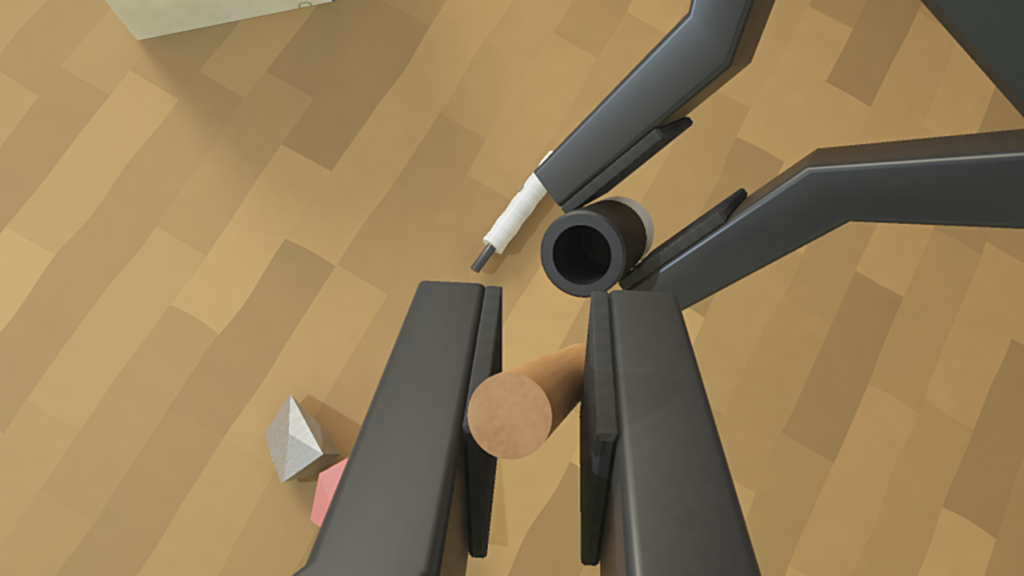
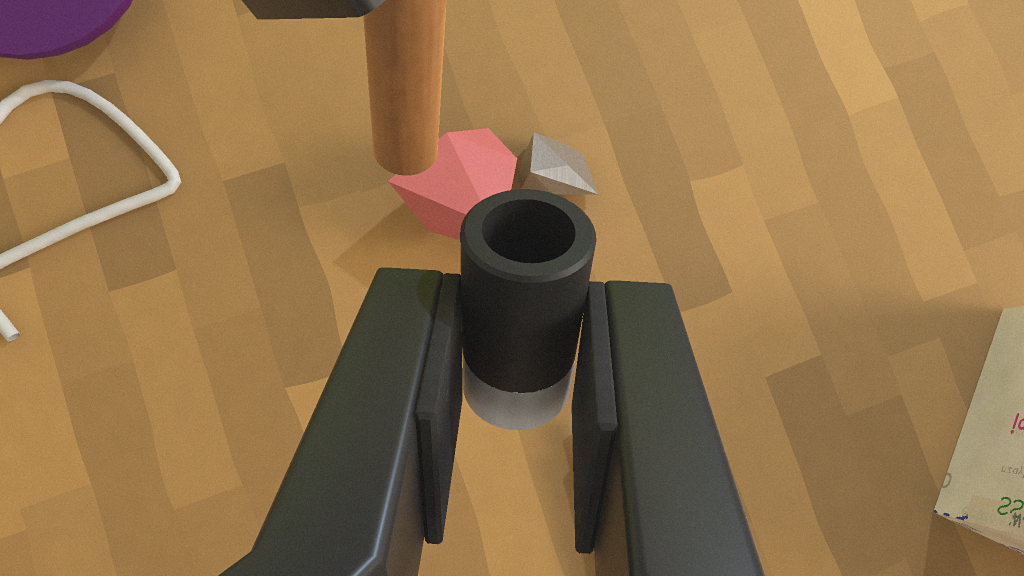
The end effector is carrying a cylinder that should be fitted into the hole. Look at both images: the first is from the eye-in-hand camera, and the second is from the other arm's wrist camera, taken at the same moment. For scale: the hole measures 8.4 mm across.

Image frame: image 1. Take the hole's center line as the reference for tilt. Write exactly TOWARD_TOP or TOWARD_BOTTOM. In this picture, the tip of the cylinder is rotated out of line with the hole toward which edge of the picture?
TOWARD_BOTTOM
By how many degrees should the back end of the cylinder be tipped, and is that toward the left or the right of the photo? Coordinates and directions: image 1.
8°, toward the left.
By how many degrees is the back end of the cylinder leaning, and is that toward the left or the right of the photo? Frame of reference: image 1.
8°, toward the right.
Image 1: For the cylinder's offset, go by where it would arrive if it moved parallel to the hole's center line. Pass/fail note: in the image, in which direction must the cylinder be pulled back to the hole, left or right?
Left
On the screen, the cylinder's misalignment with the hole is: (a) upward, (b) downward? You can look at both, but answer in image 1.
(b) downward
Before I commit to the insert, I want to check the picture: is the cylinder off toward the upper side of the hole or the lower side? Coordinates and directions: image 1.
It's off toward the lower side in the picture.
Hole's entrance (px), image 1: (581, 255)
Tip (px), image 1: (581, 365)
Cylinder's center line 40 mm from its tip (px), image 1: (530, 400)
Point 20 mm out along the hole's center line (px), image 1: (535, 284)
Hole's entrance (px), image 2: (528, 229)
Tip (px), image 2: (405, 149)
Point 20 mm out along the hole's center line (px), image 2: (546, 13)
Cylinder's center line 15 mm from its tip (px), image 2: (404, 29)
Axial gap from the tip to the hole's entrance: 1.0 mm
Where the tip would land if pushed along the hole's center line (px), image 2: (406, 157)
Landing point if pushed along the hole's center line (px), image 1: (583, 363)
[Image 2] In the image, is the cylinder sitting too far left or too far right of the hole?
Left
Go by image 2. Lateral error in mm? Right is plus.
-11.4 mm
